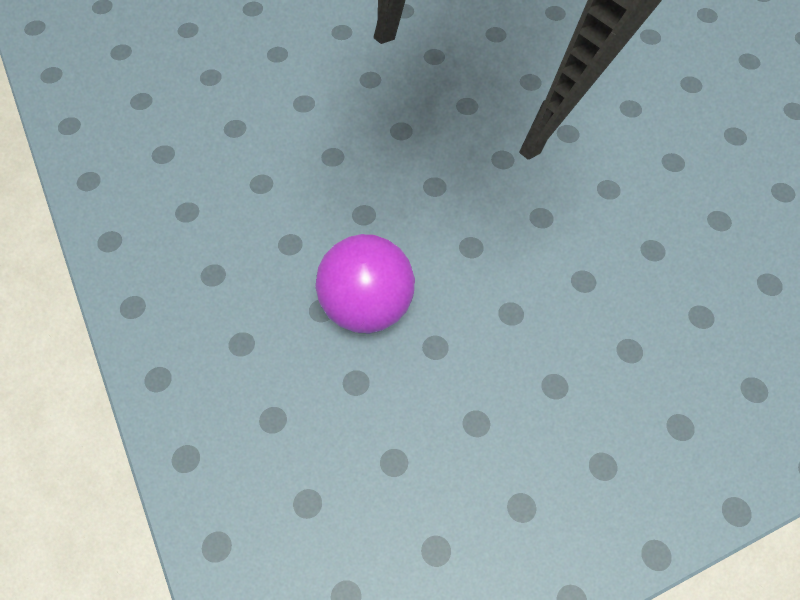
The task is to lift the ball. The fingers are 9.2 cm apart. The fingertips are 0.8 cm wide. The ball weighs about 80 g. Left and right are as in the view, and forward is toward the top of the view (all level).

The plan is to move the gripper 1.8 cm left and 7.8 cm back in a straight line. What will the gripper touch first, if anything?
Nothing
